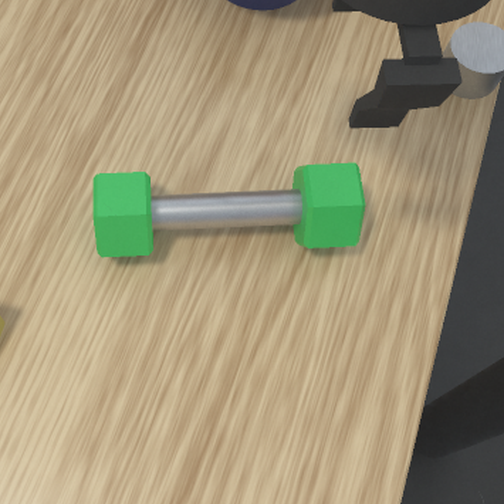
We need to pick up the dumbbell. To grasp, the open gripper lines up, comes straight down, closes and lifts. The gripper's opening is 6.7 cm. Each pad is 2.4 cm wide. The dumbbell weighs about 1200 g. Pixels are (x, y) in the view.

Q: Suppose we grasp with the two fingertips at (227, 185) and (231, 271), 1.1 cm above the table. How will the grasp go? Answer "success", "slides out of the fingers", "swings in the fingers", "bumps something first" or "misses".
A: success
